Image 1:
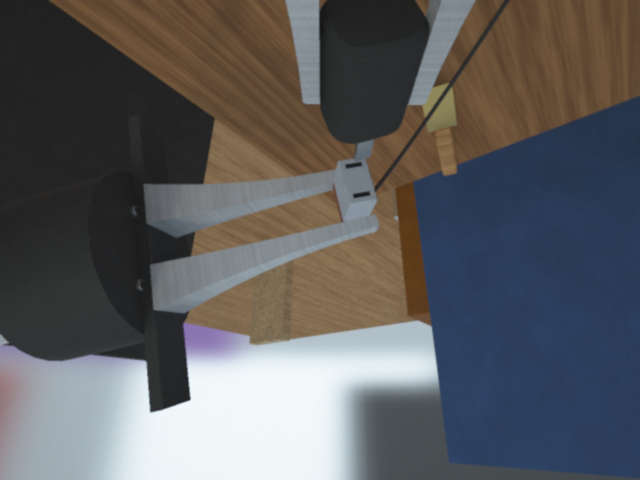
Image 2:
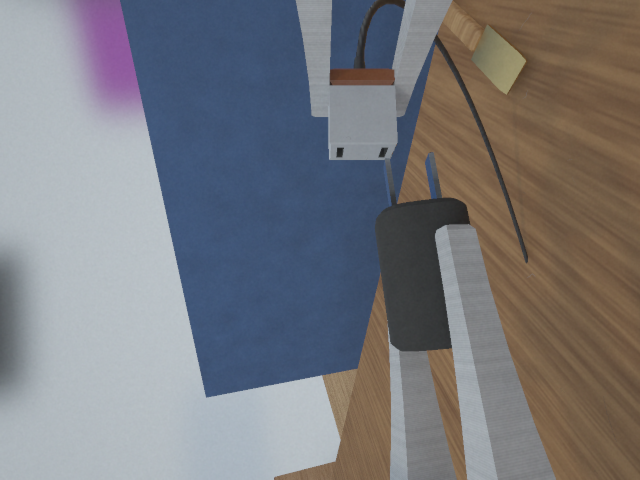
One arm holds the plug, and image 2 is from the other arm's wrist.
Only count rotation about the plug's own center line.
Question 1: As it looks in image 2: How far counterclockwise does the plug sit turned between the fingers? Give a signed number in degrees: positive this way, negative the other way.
19.4

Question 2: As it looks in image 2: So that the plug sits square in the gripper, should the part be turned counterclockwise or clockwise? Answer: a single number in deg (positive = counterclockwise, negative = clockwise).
-19.4
